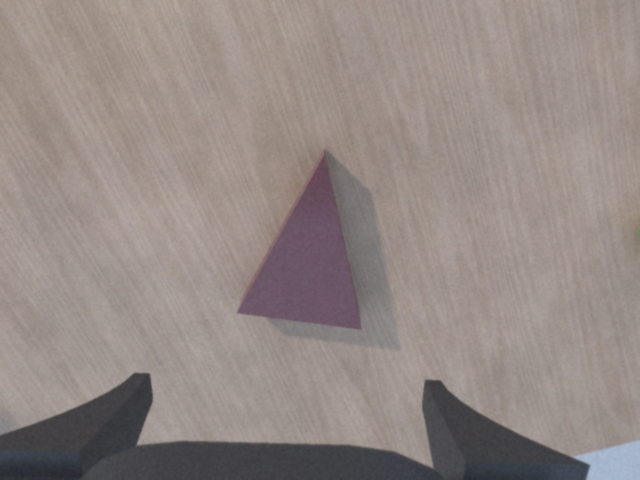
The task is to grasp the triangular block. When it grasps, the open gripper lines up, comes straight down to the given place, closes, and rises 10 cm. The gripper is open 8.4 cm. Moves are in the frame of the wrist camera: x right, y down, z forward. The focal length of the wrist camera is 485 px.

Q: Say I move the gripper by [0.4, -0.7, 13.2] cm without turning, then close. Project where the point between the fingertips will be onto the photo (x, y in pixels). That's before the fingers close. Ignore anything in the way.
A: [308, 307]

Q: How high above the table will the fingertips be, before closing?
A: 0.5 cm

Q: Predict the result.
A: It's held firmly, and lifts cleanly.
